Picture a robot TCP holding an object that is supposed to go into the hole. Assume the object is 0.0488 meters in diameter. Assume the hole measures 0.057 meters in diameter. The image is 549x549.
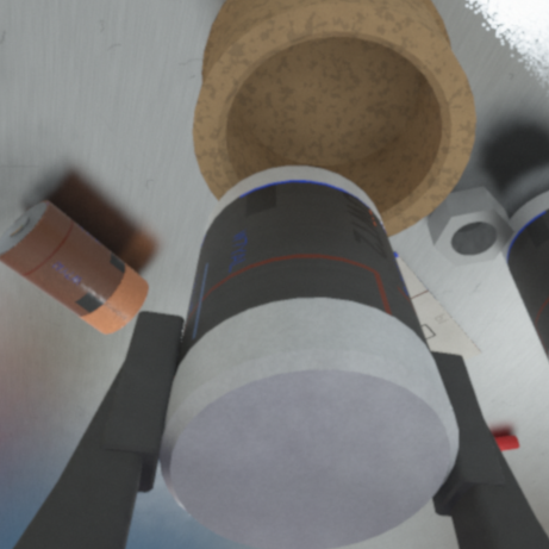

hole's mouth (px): [334, 146]
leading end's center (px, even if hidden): [294, 245]
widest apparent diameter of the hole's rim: 219 px
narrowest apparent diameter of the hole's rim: 187 px
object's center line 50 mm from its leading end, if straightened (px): [295, 414]
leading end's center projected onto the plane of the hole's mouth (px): [294, 216]
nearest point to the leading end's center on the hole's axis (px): [337, 173]

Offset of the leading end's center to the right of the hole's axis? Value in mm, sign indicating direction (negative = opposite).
-12.1

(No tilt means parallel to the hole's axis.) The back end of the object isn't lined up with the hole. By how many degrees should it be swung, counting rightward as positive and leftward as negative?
-3°

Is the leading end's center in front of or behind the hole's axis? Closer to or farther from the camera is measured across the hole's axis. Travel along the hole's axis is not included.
behind

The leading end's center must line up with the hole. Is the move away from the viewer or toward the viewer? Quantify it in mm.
toward, 22.9 mm

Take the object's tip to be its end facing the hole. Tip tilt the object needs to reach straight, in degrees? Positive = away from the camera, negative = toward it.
-11°

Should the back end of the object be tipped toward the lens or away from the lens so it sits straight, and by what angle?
Away from the lens, 11°
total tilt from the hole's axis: 11°
